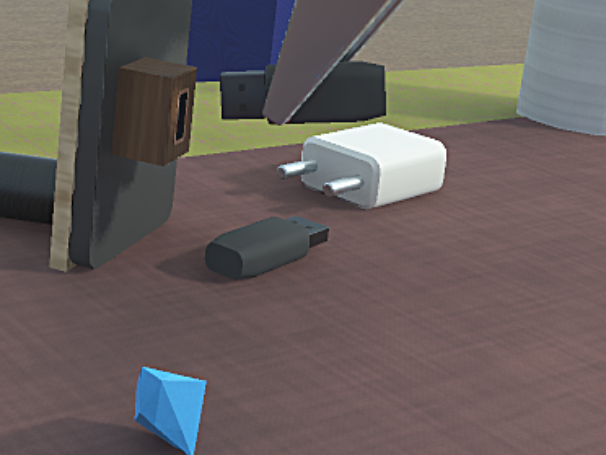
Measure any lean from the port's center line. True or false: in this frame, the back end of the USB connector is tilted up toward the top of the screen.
True
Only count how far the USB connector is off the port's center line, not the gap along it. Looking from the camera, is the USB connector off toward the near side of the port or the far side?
Far side
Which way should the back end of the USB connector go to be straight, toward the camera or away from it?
Toward the camera, by 15°.
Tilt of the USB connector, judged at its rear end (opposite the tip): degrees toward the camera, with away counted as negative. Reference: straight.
-15°
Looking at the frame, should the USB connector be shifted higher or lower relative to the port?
Lower
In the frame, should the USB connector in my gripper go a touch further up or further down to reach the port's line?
down
